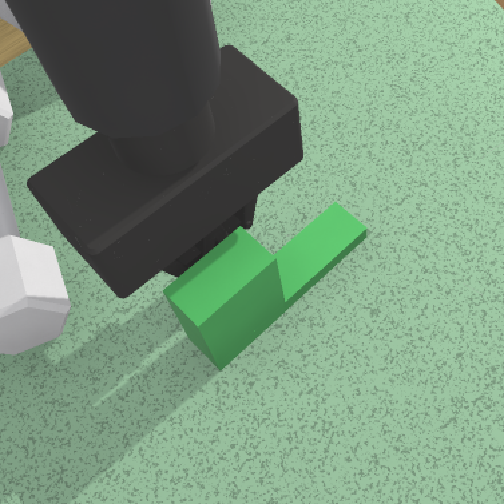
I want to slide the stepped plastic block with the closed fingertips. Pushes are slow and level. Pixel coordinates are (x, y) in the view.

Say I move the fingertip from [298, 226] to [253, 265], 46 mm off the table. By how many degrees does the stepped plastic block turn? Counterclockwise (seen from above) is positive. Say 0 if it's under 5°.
0
